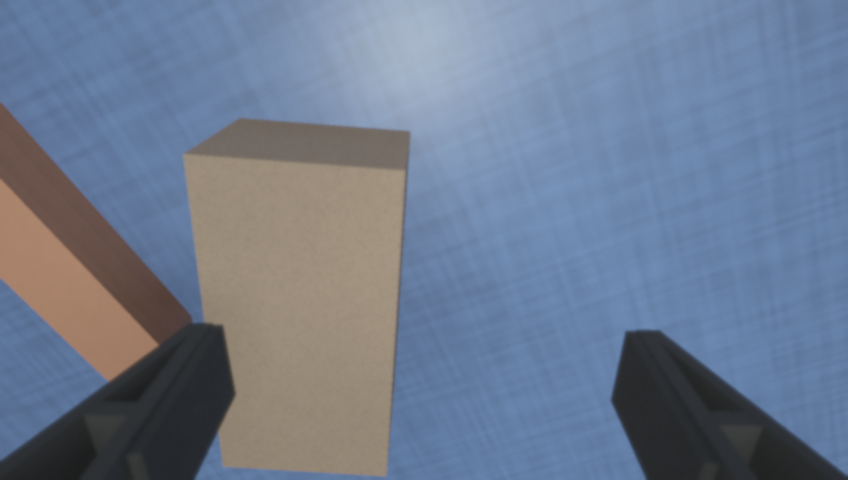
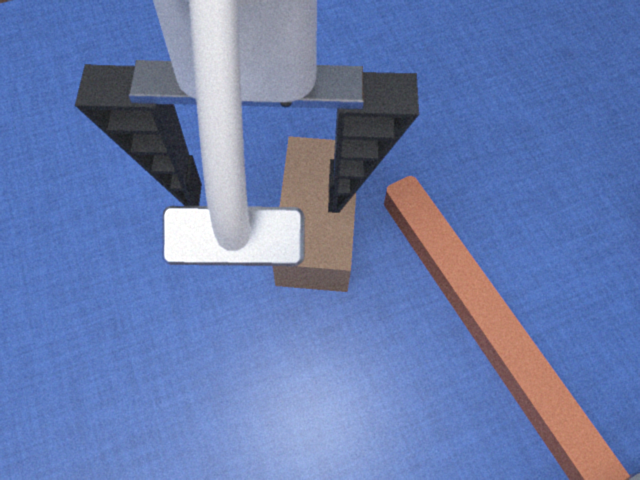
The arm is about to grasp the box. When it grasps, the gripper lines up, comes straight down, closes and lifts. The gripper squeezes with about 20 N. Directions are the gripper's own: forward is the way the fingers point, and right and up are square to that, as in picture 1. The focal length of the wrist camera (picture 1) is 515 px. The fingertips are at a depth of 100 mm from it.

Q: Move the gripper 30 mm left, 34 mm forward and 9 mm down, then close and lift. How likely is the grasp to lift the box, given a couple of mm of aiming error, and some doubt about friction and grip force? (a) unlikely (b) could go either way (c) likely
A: c
